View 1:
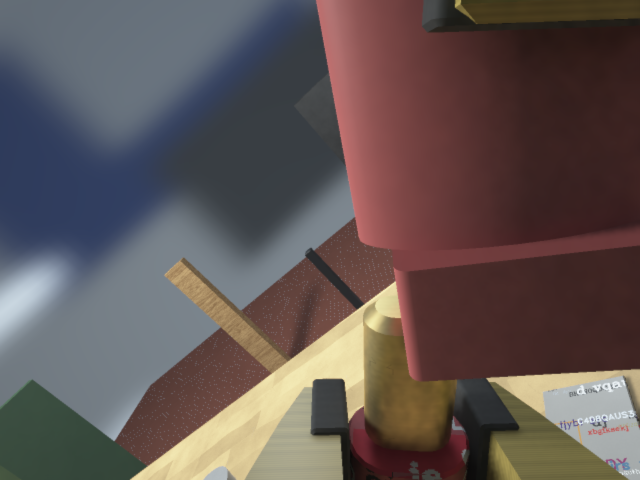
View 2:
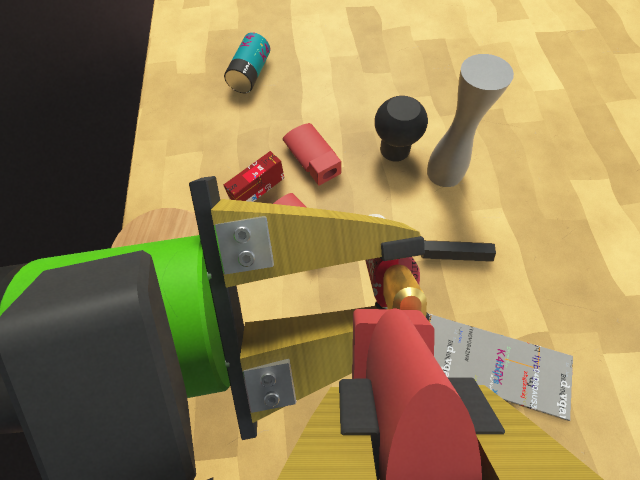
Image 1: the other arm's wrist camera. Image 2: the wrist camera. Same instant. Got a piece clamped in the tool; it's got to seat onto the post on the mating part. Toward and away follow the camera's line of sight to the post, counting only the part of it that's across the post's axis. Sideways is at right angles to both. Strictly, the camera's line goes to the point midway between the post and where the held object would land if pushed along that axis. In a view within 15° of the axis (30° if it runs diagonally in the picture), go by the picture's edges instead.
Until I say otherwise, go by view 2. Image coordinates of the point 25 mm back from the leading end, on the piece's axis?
(398, 387)

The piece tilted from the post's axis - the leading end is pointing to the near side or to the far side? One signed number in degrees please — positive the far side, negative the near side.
8

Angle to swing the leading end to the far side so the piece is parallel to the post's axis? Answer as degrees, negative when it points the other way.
-8

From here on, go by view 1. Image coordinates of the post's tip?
(412, 306)

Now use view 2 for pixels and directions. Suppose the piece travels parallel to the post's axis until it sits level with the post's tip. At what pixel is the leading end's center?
(385, 347)

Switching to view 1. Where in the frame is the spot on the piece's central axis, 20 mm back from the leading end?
(498, 189)

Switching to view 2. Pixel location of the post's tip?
(410, 314)

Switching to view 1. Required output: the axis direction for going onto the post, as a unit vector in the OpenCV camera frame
[0.05, 0.91, 0.41]

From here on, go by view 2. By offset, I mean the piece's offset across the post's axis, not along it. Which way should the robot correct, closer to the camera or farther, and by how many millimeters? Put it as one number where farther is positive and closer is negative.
-8.6 mm

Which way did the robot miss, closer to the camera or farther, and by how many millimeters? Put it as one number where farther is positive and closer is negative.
+8.6 mm

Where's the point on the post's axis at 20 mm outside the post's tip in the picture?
(424, 345)

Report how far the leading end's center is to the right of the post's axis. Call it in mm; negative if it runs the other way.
-10.7

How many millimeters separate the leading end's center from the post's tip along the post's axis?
2.5 mm

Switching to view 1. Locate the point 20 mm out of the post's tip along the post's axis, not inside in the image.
(418, 190)

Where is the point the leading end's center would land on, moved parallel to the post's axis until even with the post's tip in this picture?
(499, 336)

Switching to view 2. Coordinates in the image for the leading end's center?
(386, 351)

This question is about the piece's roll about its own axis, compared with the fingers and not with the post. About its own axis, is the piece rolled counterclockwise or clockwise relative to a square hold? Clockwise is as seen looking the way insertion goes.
clockwise

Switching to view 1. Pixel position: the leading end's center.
(501, 322)
